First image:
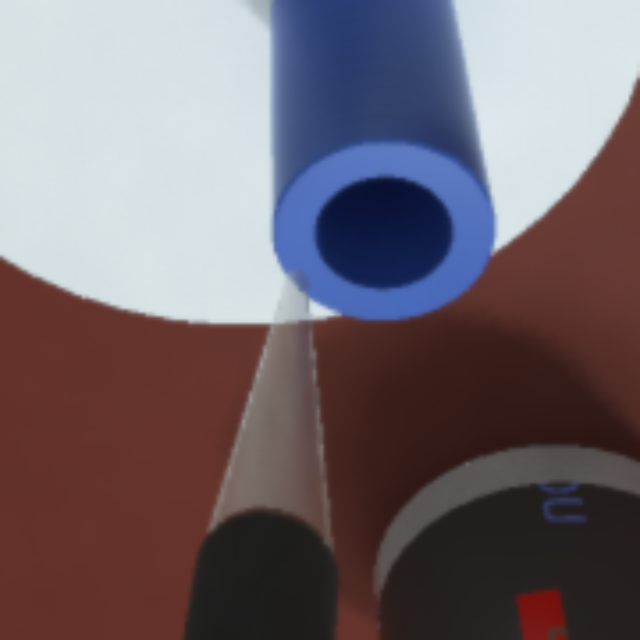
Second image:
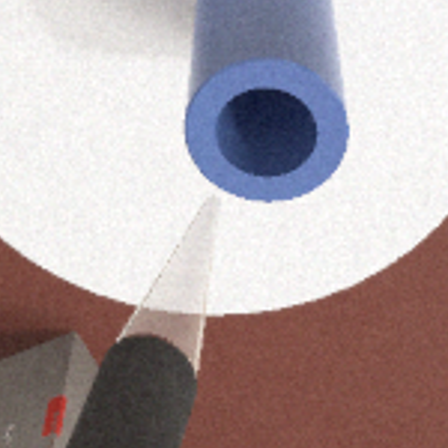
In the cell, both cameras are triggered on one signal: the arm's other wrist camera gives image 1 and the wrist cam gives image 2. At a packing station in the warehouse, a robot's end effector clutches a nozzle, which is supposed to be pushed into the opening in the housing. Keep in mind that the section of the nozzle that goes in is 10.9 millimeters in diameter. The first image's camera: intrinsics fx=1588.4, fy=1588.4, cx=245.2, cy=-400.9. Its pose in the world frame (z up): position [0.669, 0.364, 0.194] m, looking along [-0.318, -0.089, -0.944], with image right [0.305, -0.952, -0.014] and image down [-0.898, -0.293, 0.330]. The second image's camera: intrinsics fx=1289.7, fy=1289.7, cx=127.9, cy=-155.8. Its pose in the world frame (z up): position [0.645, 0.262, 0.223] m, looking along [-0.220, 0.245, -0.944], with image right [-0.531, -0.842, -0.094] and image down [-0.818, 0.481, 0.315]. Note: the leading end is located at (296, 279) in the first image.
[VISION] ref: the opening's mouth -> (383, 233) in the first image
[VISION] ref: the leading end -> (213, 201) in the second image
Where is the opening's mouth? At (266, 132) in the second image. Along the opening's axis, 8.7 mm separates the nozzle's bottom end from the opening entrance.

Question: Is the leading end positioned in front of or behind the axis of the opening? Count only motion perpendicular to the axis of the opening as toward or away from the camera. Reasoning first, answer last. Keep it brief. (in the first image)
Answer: The first image: leading end at (296, 279), opening at (383, 233)
The second image: leading end at (213, 201), opening at (266, 132)
Let g be the gap along the axis, d the offset away from the first image's camera, and s the offset to the right in the first image
s ≈ -9.6 mm
In the first image it looks 3.8 mm out along the axis: 0.66 g + 0.75 d + 0.03 s = 3.8
In the second image it looks -7.7 mm across the axis (right is positive): 0.78 d + 0.62 s = -7.7
Solving: g = 8.7 mm, d = -2.2 mm
=> In front
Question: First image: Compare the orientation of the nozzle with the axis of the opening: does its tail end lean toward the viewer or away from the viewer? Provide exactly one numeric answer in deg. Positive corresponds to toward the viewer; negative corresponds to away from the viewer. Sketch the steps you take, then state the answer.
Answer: If it were straight, the nozzle would be seen about 42° from end-on
It's seen about 34° from end-on
Its tail end leans 42 - 34 = 8° toward the viewer, so its leading end points away from the viewer
=> 8
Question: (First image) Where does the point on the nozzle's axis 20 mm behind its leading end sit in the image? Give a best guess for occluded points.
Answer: (283, 411)
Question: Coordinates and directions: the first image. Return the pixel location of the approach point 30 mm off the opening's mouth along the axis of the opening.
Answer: (406, 463)
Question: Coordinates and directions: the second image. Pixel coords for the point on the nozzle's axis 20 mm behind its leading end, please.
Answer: (184, 281)
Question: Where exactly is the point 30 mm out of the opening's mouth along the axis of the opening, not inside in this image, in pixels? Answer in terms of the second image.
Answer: (267, 256)
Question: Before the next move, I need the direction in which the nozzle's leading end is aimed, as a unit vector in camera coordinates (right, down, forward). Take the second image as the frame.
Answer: [0.25, -0.28, 0.93]
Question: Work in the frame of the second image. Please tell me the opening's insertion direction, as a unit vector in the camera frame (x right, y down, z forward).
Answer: [0.09, -0.32, 0.94]
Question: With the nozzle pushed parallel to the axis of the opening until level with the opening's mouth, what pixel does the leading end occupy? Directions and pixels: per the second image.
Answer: (215, 167)
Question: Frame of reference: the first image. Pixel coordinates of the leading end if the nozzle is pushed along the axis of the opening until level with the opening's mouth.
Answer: (295, 221)
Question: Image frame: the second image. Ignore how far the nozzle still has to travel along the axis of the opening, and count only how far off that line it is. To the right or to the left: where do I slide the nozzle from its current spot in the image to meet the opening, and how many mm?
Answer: To the right, 7.5 mm
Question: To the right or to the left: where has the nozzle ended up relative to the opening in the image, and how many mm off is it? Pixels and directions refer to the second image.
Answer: To the left, 7.5 mm
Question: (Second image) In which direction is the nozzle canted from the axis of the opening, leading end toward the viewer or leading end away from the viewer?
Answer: Away
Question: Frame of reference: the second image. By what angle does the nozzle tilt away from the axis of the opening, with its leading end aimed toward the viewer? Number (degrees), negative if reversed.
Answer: -2
